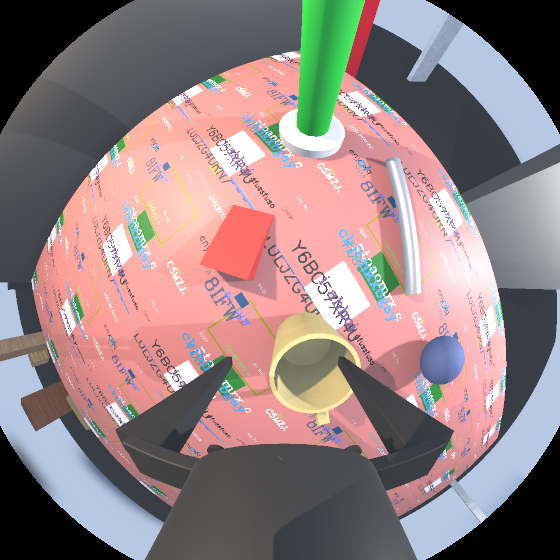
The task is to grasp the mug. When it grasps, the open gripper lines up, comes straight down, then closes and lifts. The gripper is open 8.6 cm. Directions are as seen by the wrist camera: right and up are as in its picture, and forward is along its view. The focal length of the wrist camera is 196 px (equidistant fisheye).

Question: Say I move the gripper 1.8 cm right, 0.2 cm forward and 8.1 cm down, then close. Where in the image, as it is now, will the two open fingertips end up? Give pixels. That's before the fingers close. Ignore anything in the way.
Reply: [258, 431] and [346, 428]

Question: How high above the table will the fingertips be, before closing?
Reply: 7.2 cm

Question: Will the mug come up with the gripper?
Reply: No.

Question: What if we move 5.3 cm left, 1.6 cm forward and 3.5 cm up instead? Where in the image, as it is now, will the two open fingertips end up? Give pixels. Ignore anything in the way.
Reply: [180, 313] and [272, 317]

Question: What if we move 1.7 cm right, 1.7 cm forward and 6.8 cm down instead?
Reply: [258, 413] and [343, 410]
